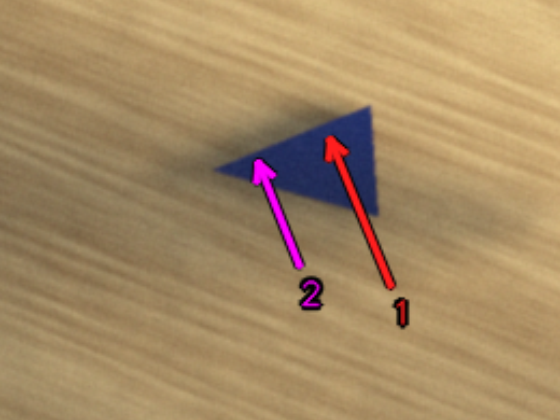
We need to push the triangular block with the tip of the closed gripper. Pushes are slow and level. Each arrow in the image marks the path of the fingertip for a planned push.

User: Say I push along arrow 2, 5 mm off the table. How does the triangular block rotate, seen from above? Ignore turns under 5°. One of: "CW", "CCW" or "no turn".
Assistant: CW
